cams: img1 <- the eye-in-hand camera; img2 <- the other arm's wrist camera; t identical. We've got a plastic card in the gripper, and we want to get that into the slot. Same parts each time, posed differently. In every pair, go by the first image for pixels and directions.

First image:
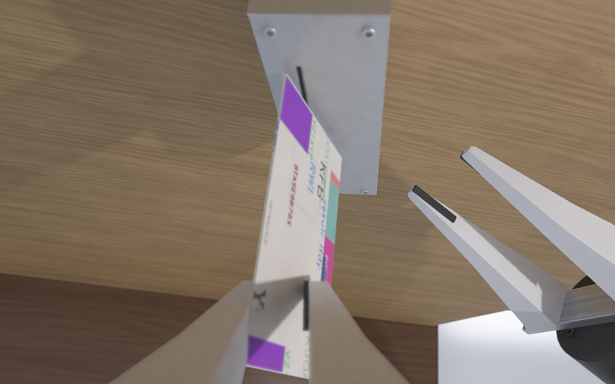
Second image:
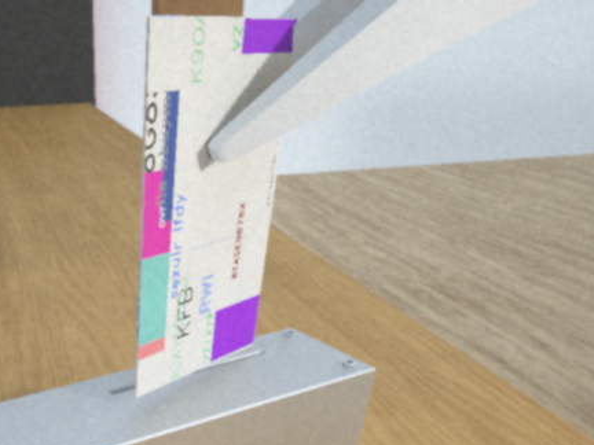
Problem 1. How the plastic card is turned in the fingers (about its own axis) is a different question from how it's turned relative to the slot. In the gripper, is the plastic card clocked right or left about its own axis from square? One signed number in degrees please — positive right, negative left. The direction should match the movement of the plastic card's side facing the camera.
-23
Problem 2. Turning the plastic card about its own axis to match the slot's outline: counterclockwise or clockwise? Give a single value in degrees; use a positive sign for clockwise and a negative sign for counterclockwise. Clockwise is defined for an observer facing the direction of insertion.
16
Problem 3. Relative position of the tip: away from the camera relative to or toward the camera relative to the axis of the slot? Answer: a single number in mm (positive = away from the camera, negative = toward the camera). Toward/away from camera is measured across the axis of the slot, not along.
-0.5
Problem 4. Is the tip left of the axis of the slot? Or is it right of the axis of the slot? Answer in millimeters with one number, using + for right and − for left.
3.6
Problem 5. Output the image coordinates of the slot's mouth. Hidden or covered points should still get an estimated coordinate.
x=307, y=116
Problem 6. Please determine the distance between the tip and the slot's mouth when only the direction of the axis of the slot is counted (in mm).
2.0

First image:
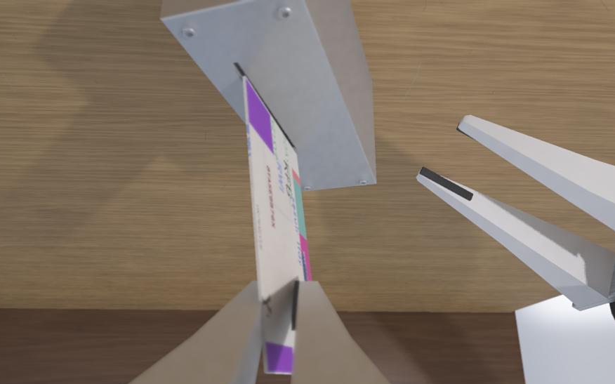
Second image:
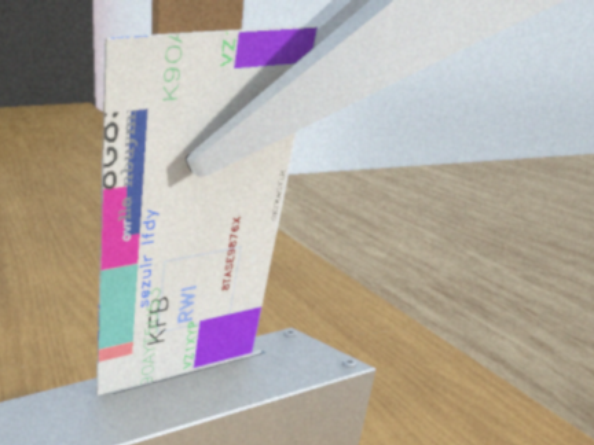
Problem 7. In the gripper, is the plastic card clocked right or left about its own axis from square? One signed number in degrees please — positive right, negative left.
-16
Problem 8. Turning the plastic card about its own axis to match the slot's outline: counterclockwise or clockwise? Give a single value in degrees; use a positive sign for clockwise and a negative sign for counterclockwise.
-1
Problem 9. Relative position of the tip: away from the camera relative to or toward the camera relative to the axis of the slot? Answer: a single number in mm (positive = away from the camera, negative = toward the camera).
4.5
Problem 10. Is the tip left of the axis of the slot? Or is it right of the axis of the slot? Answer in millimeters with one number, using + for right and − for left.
2.0
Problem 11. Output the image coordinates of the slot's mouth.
x=268, y=112
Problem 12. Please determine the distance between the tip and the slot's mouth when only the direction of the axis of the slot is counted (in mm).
0.3

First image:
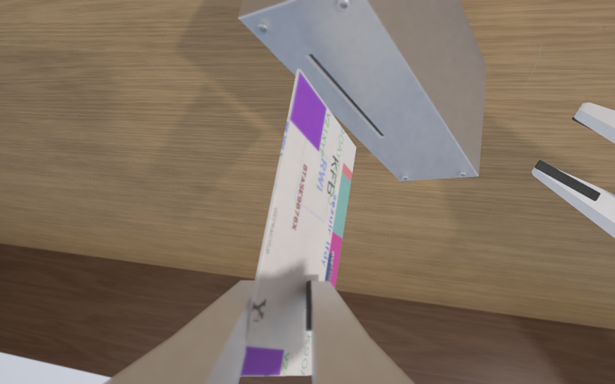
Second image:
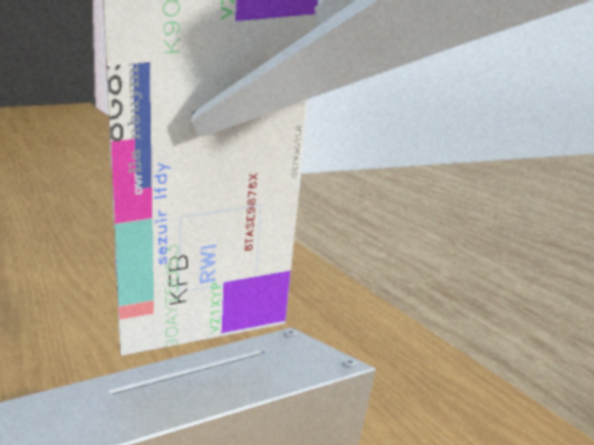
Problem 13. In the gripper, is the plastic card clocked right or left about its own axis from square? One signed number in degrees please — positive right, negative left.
-24
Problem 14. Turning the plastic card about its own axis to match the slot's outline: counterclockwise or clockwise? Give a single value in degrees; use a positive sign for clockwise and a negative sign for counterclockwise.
-10
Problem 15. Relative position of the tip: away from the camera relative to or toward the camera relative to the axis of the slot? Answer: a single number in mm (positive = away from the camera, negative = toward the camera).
-3.7
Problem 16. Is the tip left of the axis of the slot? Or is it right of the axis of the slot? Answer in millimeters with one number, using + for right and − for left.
-6.0
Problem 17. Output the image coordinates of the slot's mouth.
x=350, y=102
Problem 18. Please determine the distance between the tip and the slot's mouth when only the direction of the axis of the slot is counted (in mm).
8.0

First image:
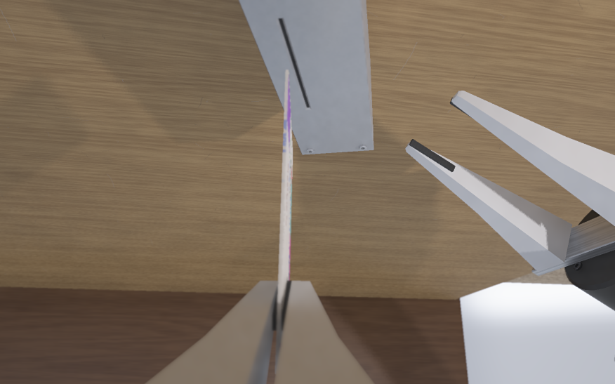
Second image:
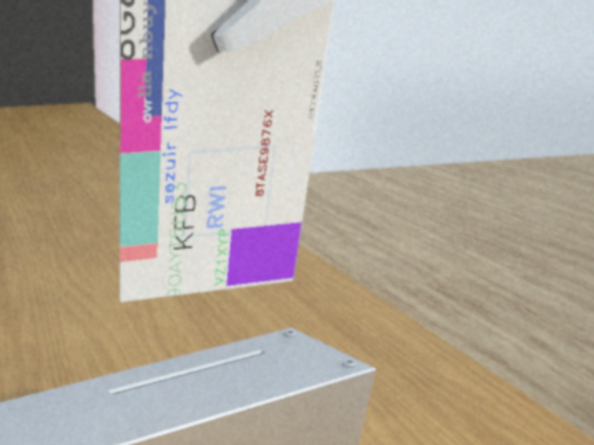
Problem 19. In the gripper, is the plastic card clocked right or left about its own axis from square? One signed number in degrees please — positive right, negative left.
0
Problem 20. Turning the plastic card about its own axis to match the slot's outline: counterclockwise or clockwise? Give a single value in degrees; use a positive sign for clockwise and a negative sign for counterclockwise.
-10
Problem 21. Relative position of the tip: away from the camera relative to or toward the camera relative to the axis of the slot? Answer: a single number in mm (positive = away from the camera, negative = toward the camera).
-4.9
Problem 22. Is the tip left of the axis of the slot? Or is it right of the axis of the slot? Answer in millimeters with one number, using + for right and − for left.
-1.9
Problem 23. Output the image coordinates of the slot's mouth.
x=296, y=70
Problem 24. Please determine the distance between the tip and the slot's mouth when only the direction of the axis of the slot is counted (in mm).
23.6
